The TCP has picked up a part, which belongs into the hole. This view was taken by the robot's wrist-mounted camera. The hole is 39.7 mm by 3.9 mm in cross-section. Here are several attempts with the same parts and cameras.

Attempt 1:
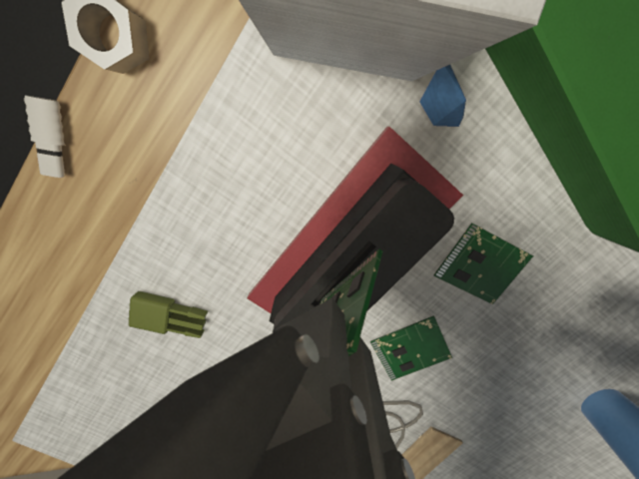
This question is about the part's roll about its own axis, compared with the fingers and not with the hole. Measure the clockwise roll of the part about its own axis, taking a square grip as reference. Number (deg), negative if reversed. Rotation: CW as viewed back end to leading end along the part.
-20

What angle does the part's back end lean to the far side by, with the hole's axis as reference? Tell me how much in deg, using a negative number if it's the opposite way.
7

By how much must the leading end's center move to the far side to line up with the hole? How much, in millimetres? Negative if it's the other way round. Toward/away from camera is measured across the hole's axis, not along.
6.3
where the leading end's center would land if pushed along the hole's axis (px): [347, 263]
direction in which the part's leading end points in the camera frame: [0.31, -0.51, 0.80]
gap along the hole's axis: 12.1 mm

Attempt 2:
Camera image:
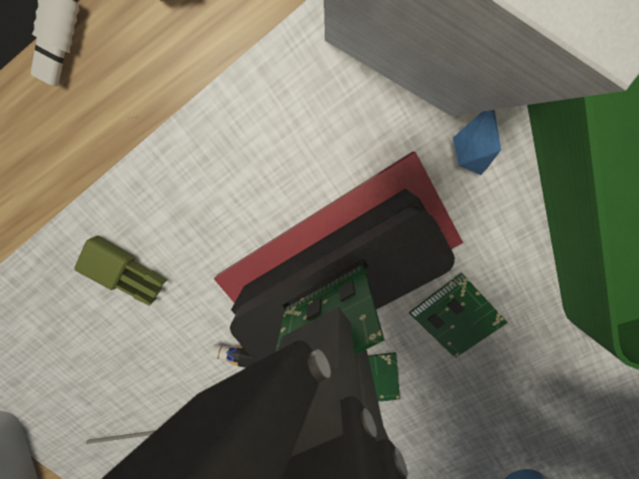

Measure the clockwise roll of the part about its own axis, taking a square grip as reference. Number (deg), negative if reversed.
0

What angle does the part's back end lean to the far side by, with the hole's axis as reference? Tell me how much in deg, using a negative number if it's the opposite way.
0

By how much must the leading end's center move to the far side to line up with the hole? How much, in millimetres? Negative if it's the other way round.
0.0
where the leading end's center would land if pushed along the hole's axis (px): [324, 287]
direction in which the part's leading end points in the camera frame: [0.03, -0.34, 0.94]
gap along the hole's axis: 0.5 mm

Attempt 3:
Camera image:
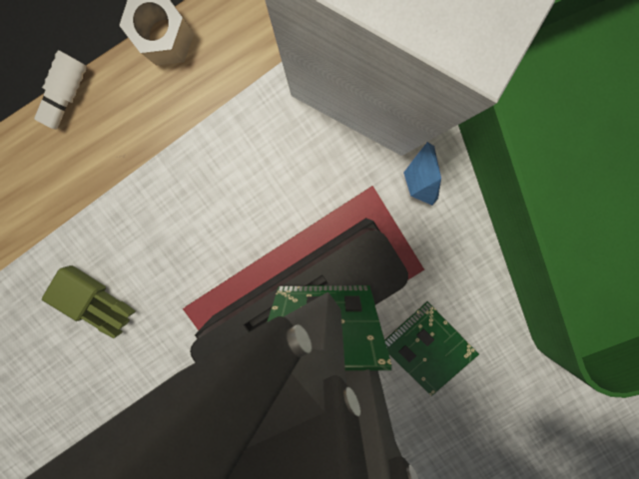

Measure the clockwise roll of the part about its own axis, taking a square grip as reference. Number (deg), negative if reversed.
32

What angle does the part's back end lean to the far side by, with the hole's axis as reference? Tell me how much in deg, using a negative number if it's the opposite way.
12

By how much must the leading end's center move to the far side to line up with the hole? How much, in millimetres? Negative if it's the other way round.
10.7
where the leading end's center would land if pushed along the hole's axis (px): [323, 285]
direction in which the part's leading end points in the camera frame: [0.03, -0.34, 0.94]
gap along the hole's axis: 2.4 mm
